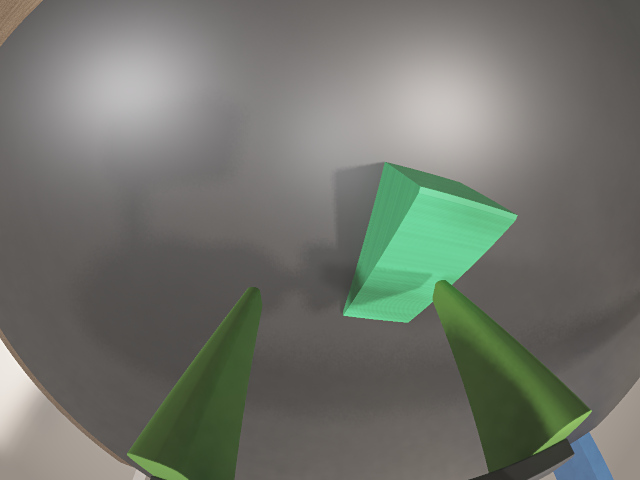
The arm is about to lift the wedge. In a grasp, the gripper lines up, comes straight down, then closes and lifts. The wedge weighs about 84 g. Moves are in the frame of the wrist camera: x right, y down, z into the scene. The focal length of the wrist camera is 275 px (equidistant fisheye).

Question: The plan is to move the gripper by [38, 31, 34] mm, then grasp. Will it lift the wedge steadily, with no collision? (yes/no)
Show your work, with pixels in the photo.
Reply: Open fingertips: [344, 340] and [464, 329]
Their height above the table: 18 mm
Way in: clear.
Between the pads: nothing. They close 10 mm short of it.
Answer: no

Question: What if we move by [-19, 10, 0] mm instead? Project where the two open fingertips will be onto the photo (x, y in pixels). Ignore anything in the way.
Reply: [218, 318] and [389, 316]

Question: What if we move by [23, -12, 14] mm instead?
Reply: [317, 265] and [465, 258]
